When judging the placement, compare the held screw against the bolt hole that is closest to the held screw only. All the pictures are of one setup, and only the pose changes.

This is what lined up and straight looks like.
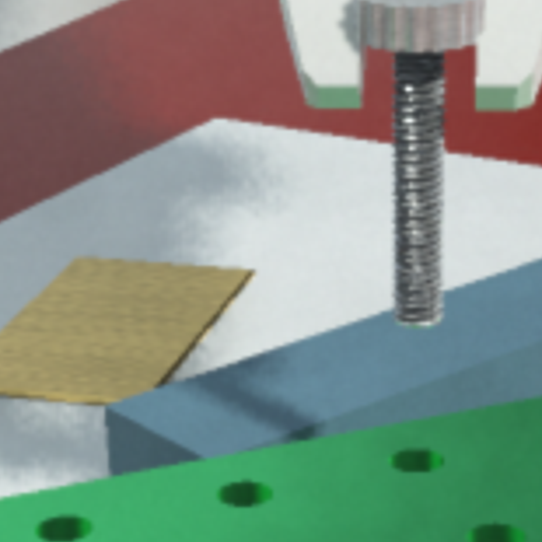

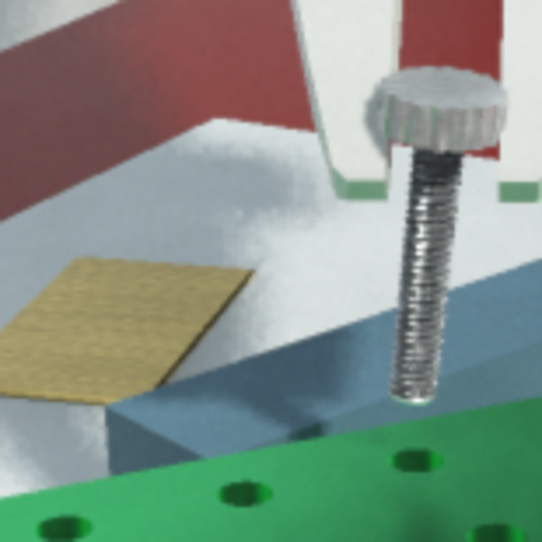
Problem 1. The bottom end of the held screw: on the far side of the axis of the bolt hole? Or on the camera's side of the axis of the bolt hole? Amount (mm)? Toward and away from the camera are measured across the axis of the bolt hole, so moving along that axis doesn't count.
1 mm to the far side
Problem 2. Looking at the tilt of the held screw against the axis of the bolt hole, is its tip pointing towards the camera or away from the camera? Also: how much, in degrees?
3 deg away
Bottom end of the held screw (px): (411, 394)
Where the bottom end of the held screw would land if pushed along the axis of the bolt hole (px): (411, 455)
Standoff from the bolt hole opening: 8 mm

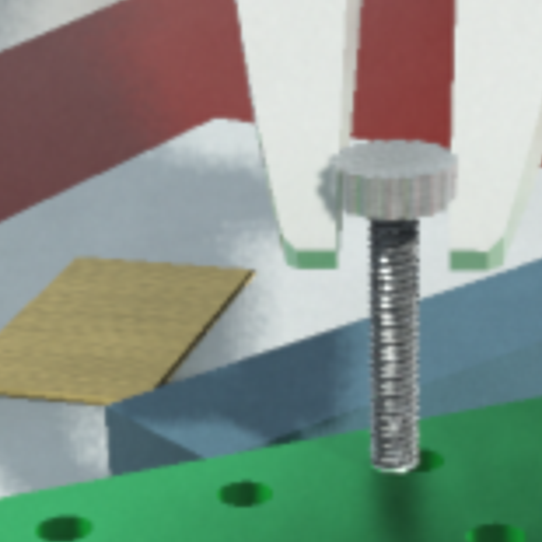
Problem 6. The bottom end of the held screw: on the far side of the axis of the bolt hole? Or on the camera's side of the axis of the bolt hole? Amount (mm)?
1 mm to the camera's side
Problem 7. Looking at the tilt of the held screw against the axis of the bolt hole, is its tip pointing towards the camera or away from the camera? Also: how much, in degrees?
0 deg
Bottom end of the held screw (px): (393, 463)
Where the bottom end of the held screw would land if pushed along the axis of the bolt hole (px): (393, 465)
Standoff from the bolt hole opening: 0 mm

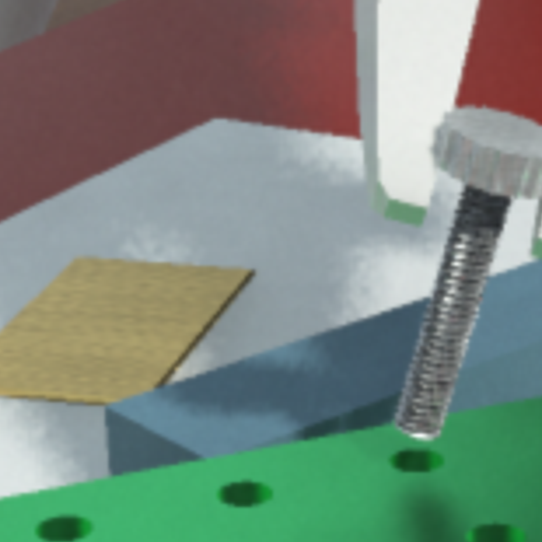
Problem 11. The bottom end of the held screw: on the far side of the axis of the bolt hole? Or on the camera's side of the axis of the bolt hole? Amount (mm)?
1 mm to the camera's side
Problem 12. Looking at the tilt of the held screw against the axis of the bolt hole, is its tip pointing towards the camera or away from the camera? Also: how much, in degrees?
2 deg away
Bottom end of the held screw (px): (416, 428)
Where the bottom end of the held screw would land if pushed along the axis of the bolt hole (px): (416, 465)
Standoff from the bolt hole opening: 5 mm

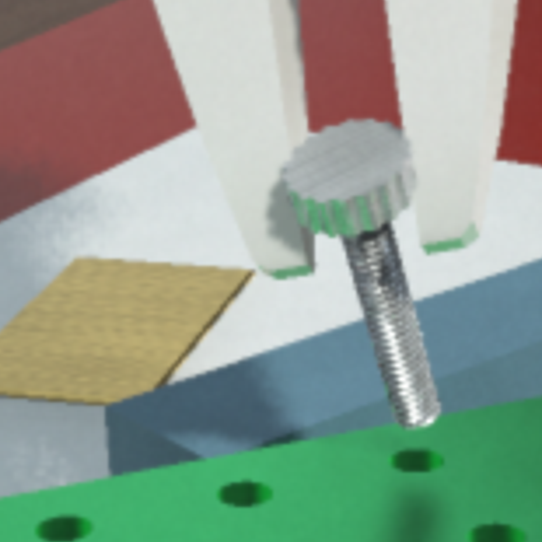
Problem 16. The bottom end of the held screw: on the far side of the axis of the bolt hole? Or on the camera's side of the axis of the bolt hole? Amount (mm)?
1 mm to the far side
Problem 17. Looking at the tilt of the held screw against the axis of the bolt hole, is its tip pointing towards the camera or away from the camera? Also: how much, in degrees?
18 deg away
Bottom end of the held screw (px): (417, 413)
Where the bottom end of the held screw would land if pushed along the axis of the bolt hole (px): (416, 456)
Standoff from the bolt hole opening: 6 mm

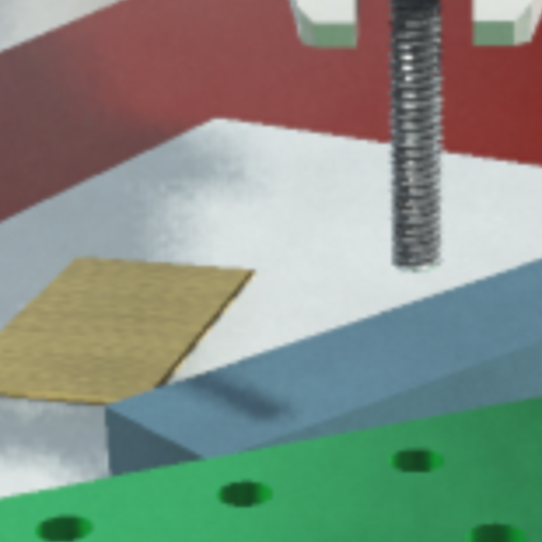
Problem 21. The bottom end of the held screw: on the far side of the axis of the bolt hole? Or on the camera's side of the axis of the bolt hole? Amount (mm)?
0 mm
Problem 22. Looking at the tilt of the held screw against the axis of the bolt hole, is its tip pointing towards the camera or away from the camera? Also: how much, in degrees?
0 deg
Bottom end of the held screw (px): (416, 263)
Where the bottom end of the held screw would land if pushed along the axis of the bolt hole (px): (415, 460)
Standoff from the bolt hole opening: 25 mm
